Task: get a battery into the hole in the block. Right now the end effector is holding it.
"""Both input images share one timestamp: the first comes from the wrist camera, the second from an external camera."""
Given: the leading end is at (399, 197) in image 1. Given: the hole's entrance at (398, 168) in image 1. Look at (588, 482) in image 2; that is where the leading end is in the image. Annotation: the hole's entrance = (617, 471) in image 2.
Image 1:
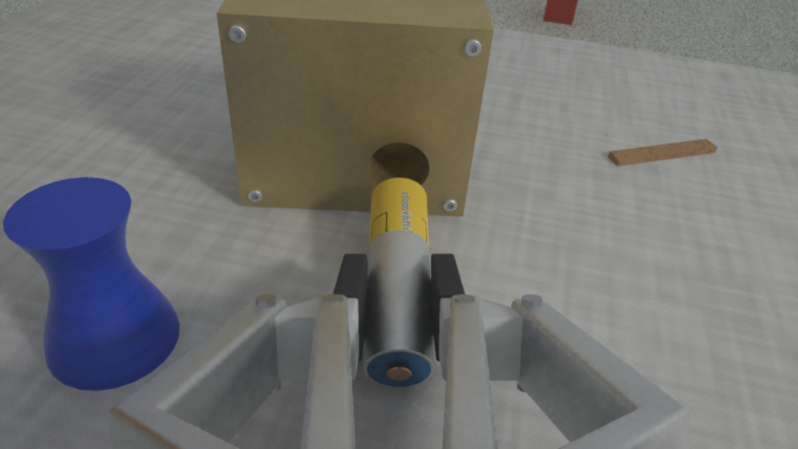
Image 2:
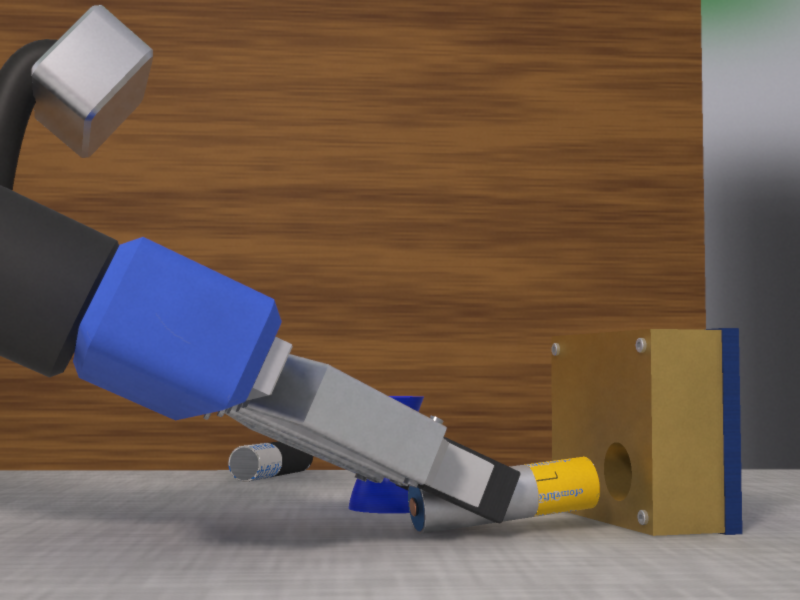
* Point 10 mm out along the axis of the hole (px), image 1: (398, 185)
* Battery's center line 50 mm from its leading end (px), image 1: (398, 322)
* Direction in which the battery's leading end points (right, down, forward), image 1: [0.00, -0.71, 0.70]
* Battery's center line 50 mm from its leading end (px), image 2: (457, 500)
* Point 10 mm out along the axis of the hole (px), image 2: (592, 472)
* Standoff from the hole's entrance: 11.8 mm
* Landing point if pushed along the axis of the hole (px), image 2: (618, 481)
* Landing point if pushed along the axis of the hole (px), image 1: (399, 177)
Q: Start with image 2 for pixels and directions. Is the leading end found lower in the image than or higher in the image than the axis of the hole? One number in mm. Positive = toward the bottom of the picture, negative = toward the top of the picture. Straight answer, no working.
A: +3.5
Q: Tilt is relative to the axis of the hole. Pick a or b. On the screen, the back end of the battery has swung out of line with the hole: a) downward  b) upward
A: a
